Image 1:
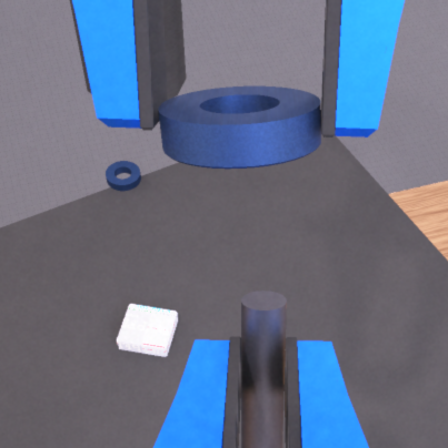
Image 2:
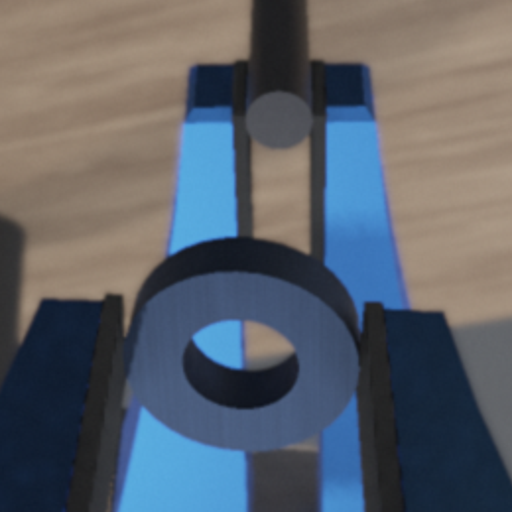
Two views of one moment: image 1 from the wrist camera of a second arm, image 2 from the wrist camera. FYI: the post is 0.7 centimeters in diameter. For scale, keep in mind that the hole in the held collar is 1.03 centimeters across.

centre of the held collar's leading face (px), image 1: (242, 144)
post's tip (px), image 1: (264, 300)
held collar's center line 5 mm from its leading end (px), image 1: (240, 106)
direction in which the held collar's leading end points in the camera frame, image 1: [0.03, 0.88, 0.47]
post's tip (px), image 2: (279, 121)
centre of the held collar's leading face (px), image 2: (246, 326)
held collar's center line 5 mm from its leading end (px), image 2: (241, 363)
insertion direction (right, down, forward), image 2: [-0.02, -0.53, 0.84]
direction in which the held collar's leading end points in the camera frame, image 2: [0.04, -0.56, 0.83]
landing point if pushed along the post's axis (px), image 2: (251, 175)
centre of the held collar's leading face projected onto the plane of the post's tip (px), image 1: (242, 319)

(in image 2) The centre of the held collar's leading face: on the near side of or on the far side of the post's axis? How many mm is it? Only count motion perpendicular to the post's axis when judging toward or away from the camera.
6.7 mm to the far side

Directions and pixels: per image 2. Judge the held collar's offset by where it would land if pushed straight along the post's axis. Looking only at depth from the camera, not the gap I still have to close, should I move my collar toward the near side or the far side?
Toward the near side.

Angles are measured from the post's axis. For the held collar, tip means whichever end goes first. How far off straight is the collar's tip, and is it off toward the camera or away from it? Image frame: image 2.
2°, toward the camera

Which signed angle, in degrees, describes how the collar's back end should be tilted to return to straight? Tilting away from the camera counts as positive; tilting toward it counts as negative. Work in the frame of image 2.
-2°

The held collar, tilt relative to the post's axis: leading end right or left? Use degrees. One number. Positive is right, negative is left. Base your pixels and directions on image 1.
4

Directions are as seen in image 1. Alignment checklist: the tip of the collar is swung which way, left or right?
right
